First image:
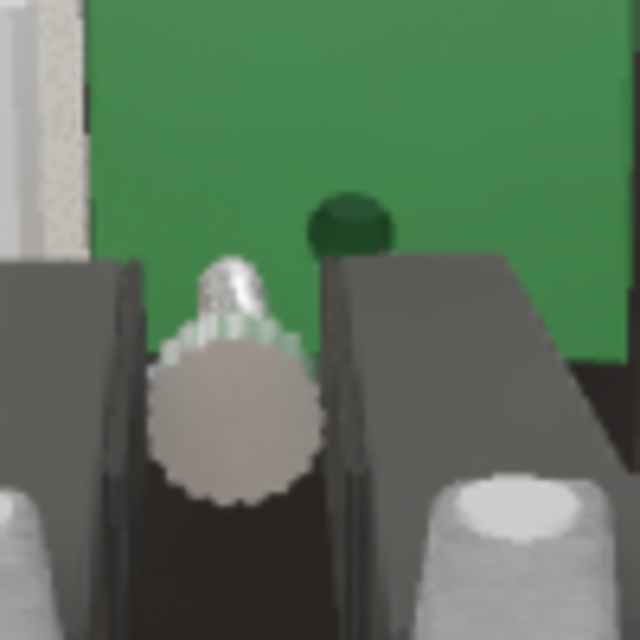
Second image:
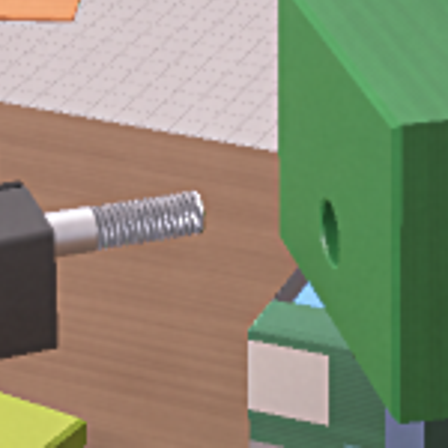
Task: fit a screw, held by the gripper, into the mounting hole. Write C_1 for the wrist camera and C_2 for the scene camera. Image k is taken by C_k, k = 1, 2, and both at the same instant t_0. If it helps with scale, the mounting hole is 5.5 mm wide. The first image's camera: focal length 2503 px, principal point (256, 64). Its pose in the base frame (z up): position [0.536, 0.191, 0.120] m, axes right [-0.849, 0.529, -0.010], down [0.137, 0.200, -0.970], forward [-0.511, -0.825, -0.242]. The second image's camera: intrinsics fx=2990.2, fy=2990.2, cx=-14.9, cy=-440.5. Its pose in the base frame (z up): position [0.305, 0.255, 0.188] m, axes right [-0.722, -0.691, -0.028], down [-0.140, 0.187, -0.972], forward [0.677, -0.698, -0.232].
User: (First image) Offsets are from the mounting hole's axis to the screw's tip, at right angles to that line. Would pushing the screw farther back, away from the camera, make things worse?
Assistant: Yes
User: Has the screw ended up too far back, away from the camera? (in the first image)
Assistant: Yes
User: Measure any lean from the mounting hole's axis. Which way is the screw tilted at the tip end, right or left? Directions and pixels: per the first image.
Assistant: Left
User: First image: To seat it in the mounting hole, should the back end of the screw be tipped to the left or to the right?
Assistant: left
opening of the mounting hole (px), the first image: (350, 237)
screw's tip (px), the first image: (231, 289)
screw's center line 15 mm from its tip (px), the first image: (233, 381)
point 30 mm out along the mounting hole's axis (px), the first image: (331, 413)
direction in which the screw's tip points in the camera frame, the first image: [-0.02, -0.25, 0.97]
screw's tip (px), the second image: (198, 212)
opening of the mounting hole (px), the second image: (329, 232)
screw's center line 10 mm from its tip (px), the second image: (89, 229)
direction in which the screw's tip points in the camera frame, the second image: [0.96, -0.10, 0.25]
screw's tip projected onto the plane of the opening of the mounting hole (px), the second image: (307, 200)
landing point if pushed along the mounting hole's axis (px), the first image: (243, 238)
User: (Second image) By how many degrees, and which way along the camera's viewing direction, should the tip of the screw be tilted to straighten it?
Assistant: 4° toward the camera
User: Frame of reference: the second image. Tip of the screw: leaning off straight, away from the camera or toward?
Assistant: Away
